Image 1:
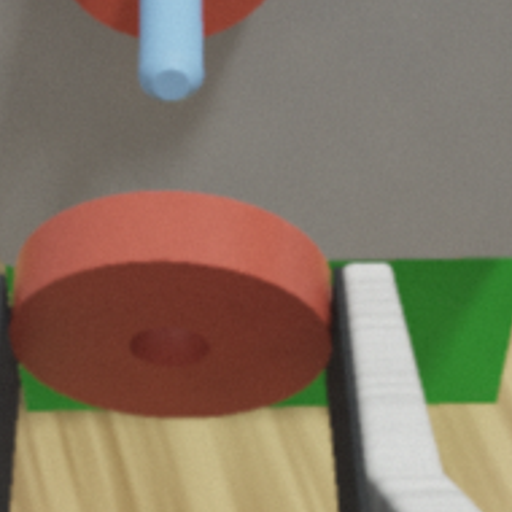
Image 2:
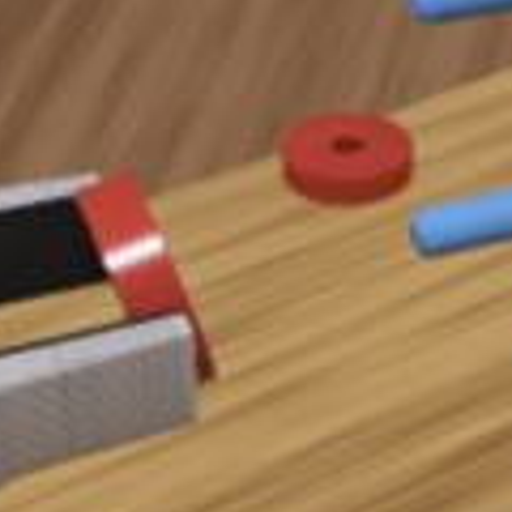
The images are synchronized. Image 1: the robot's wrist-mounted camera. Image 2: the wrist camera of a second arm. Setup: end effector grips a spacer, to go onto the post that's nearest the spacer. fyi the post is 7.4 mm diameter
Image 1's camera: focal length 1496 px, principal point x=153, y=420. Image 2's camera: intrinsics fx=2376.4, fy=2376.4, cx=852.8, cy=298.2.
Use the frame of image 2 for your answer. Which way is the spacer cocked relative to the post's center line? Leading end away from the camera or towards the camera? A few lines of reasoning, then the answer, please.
If it were straight, the spacer would be seen about 77° from end-on
It's seen about 88° from end-on
Its back end leans 88 - 77 = 11° away from the camera, so its leading end points towards the camera
Answer: Towards

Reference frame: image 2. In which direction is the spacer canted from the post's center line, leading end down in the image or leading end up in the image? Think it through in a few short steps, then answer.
Leading end at x=172, y=275
10 mm back along its center line: x=101, y=303
If it were straight, that would be at x=99, y=291
The difference has a component of 12.2 px down in the image
At about 7.43 px/mm, that's 12.2 / 7.43 = 1.6 mm
Its back end leans asin(1.6 / 10) = 9° that way, so its leading end points up in the image
Answer: Up

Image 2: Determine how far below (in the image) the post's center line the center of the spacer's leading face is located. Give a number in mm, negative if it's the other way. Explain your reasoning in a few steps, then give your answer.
Leading end at x=172, y=275, post at x=414, y=236
Gap along the axis ≈ 35.3 mm
Pushed straight on, it lands at x=414, y=220
Its miss has a component of 16.2 px up in the image
Scale that way ≈ 6.96 px/mm
Offset = 16.2 / 6.96 = 2.3 mm
Answer: -2.3

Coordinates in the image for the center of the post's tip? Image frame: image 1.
x=171, y=84

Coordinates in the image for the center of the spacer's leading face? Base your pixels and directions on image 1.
x=172, y=280

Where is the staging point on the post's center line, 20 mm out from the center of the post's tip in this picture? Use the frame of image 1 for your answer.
x=171, y=200

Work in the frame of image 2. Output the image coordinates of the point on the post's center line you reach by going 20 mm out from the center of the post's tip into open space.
x=281, y=267

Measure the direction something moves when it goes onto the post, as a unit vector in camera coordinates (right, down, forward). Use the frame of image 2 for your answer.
[0.85, -0.23, 0.48]

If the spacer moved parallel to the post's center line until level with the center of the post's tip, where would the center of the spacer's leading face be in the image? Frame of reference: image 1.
x=171, y=63
